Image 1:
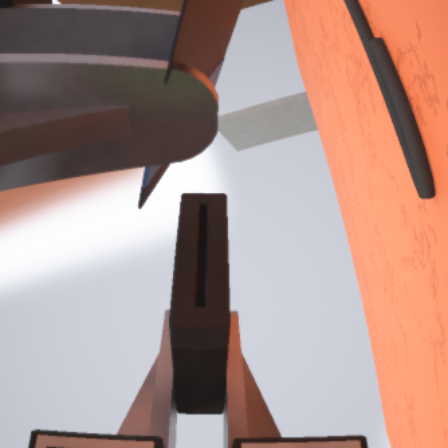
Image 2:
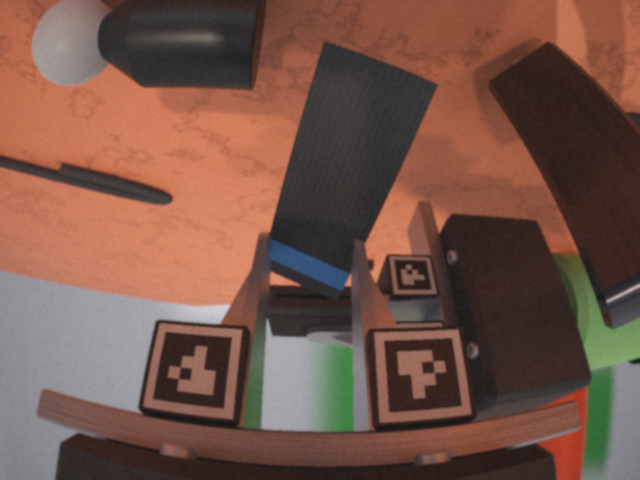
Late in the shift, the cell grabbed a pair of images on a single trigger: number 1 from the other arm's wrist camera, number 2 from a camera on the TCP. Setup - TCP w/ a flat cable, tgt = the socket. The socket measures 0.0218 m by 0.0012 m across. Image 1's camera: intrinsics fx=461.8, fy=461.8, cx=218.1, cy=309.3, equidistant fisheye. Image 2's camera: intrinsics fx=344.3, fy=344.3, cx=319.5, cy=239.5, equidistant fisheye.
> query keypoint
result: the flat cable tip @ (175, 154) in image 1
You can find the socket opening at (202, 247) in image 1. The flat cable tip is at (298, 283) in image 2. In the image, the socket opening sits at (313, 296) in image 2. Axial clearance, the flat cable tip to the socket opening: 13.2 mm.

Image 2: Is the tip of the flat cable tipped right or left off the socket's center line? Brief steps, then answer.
Tip at (298, 283)
50 mm back along its center line: (369, 90)
If it were straight, that would be at (291, 104)
The difference has a component of 83.9 px right
At about 6.26 px/mm, that's 83.9 / 6.26 = 13.4 mm
Its tail end leans asin(13.4 / 50) = 16° that way, so its tip points left
Answer: Left

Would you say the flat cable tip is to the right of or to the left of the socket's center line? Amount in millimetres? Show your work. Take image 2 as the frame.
Tip at (298, 283), socket at (313, 296)
Gap along the axis ≈ 13.2 mm
Pushed straight in, it lands at (300, 307)
Its miss has a component of 13.0 px left
Scale that way ≈ 3.47 px/mm
Offset = 13.0 / 3.47 = 3.7 mm
Answer: 3.7 mm left

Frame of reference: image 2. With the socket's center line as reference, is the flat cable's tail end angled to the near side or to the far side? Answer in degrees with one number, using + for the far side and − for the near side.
13

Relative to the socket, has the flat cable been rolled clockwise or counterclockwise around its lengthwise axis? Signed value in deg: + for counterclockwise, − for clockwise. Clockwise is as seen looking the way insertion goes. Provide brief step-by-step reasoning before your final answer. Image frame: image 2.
Across its tip, its midline runs from (262, 267) to (335, 299)
Matched to the socket, that would run from (259, 276) to (337, 290)
So it's rolled about 19° clockwise
Answer: -19

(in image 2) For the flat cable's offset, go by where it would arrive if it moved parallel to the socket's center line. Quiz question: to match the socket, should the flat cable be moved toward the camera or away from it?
Away from it

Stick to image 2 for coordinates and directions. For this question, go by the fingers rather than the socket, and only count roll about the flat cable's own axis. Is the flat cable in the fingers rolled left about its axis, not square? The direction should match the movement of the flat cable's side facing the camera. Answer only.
Yes
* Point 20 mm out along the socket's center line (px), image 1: (203, 120)
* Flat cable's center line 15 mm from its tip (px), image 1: (201, 62)
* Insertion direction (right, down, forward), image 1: [-0.03, 0.65, 0.76]
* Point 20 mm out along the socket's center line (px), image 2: (313, 257)
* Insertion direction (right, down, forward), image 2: [-0.02, 0.61, 0.79]
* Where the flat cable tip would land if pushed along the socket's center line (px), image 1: (178, 231)

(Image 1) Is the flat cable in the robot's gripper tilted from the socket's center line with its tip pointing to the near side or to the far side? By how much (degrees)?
16 degrees to the far side

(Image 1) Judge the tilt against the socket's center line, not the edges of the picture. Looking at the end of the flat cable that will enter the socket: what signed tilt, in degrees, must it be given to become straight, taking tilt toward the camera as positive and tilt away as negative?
16°
